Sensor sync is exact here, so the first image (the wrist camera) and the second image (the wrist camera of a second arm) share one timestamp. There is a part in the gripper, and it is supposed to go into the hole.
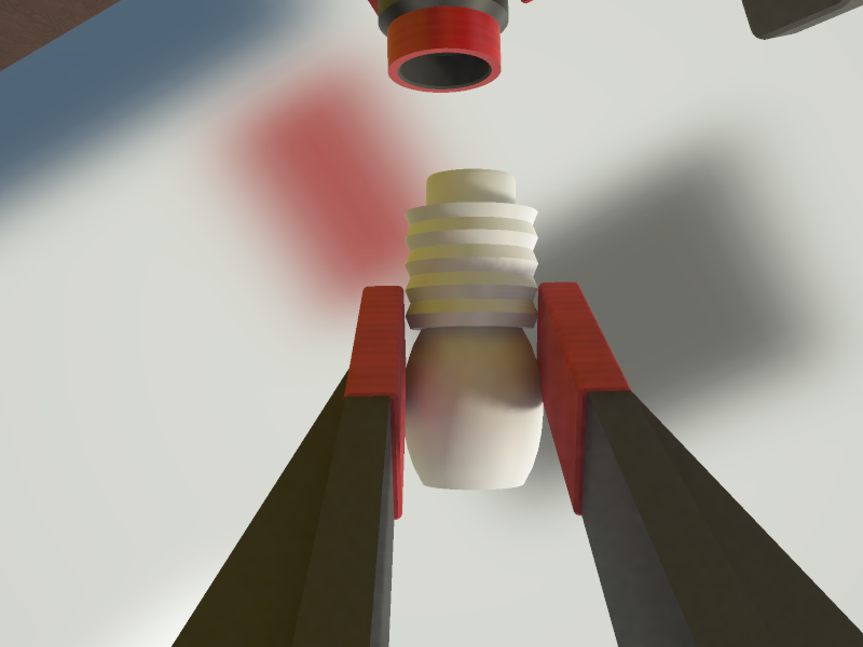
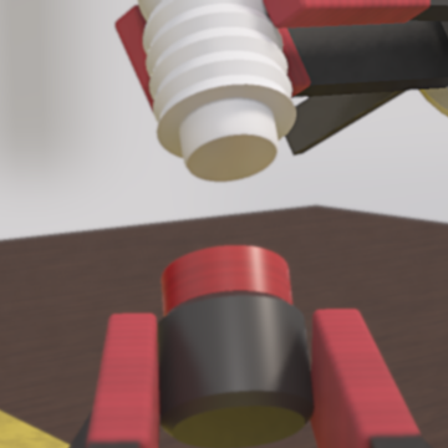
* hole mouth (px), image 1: (444, 71)
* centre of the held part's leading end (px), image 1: (470, 177)
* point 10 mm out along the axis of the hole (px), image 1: (445, 129)
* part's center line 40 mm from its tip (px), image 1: (472, 421)
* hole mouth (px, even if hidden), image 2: (224, 275)
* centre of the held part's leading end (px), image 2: (232, 159)
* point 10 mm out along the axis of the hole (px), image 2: (219, 217)
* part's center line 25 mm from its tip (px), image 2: (208, 22)
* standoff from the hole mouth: 18.2 mm
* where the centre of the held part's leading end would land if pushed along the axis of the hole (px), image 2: (242, 265)
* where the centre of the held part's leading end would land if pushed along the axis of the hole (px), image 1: (467, 71)

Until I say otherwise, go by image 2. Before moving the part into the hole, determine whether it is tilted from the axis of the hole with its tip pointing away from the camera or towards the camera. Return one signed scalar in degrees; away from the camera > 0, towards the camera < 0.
3

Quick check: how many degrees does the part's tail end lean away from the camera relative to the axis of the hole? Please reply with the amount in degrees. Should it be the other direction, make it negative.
-3

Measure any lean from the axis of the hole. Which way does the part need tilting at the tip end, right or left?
Left

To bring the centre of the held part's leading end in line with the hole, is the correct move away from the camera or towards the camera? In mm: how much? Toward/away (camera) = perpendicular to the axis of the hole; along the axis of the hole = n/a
away, 2.8 mm

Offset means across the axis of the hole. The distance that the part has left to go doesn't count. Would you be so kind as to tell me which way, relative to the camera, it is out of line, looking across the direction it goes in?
Toward the camera

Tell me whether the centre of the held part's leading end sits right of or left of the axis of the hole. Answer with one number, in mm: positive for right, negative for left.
2.8

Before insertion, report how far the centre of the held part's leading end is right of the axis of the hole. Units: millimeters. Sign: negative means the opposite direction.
2.8

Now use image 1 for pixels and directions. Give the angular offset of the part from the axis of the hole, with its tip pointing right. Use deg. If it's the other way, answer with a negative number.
1

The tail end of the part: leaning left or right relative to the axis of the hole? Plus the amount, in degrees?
left, 1°
